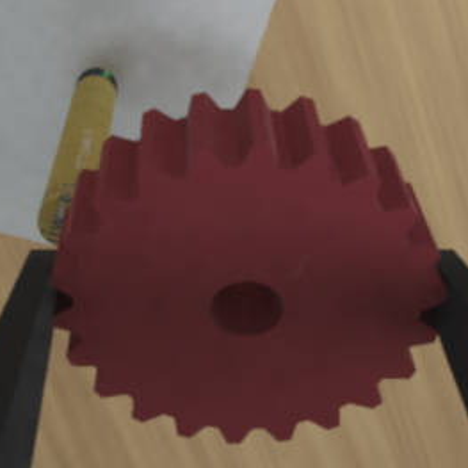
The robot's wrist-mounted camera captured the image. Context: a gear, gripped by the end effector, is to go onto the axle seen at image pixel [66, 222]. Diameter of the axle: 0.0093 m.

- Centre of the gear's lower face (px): (240, 240)
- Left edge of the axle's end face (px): (37, 221)
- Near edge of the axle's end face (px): (66, 196)
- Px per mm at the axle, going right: 6.3
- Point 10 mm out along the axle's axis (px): (57, 262)
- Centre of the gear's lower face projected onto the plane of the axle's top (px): (236, 216)
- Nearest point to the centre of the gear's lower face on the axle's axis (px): (60, 247)

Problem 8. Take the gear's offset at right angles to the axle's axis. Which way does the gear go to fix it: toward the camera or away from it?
Away from the camera, 2 mm.

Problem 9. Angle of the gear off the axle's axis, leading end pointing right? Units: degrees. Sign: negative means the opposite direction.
1

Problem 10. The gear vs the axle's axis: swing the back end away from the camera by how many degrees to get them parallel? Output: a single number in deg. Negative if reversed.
-8

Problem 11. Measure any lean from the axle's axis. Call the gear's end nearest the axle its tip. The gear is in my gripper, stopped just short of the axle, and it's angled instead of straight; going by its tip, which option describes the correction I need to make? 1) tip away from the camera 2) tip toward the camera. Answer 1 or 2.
1

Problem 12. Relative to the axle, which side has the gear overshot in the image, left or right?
Right

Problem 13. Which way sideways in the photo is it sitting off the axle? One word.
right
